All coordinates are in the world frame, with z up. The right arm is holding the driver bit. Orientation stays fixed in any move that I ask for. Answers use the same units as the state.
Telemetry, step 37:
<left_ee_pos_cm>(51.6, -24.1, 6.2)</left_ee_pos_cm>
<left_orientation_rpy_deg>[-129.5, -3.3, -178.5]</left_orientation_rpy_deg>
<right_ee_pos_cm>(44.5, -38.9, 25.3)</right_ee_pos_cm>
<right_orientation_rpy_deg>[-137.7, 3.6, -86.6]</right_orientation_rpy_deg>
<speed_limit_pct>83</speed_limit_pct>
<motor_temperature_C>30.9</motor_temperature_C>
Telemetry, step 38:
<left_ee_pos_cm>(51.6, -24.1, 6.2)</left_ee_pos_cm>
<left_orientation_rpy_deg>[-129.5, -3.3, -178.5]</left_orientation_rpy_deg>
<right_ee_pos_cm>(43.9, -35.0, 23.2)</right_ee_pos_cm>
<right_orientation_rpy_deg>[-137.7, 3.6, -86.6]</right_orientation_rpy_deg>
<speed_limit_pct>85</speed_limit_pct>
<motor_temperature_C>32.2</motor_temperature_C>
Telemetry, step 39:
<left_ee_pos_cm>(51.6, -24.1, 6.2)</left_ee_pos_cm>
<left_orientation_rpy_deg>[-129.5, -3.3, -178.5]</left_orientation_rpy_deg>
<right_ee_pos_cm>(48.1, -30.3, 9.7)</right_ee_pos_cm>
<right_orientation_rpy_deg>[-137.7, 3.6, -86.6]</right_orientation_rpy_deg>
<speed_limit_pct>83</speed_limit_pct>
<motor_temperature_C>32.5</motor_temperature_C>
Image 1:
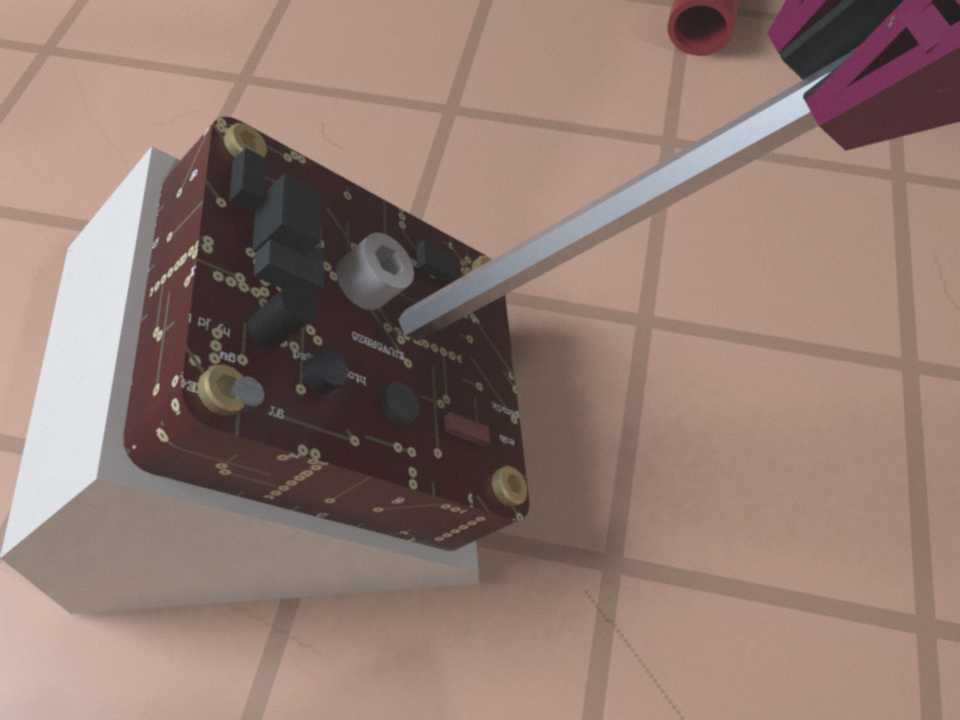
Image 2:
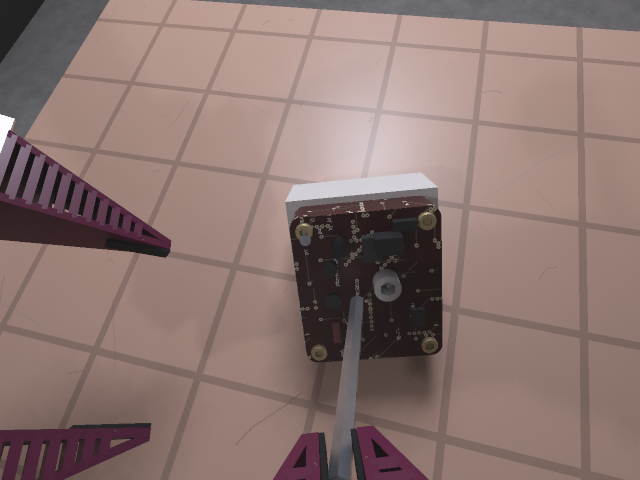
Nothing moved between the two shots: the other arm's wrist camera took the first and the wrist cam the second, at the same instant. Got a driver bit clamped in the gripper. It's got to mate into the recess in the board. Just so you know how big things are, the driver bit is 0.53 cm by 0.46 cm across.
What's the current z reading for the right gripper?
9.7 cm
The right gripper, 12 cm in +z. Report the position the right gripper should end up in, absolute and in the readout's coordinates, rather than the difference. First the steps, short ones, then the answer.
Now at (48.1, -30.3, 9.7)
Move by (0.0, 0.0, 12.0)
x: 48.1 + 0.0 = 48.1
y: -30.3 + 0.0 = -30.3
z: 9.7 + 12.0 = 21.7
=> (48.1, -30.3, 21.7)
